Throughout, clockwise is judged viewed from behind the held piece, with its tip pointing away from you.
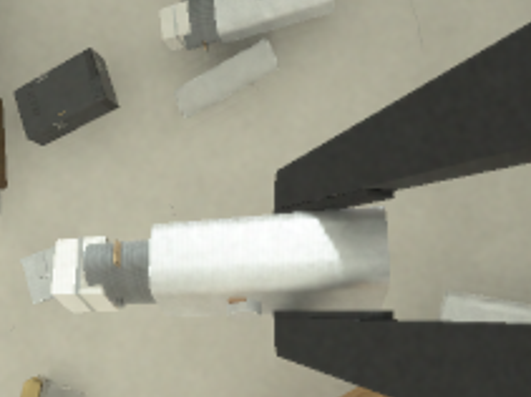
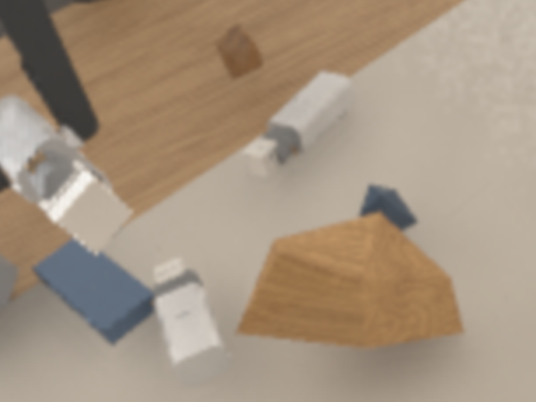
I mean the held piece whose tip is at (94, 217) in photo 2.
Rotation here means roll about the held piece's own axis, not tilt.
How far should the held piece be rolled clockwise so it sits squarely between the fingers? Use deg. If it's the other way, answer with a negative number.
-18
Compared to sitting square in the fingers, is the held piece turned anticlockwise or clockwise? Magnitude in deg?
clockwise, 18 degrees
